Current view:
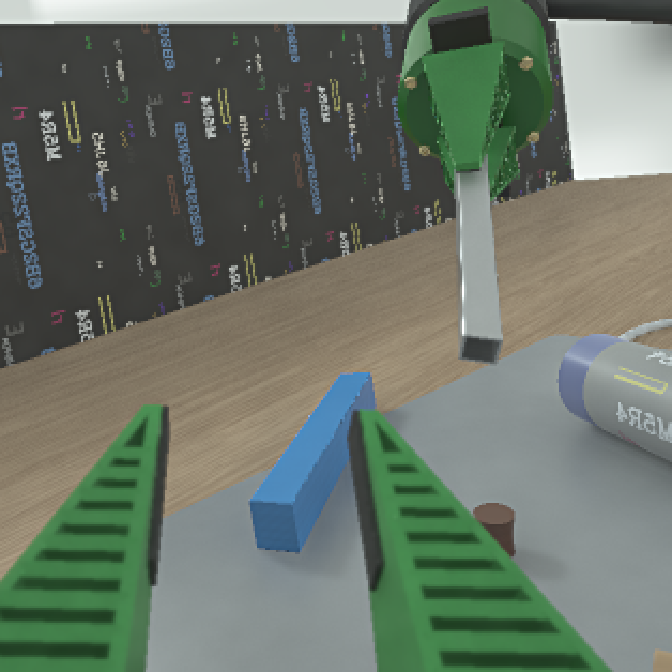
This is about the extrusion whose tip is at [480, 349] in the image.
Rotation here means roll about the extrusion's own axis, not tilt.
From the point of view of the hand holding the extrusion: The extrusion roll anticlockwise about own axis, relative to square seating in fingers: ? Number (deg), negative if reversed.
+16
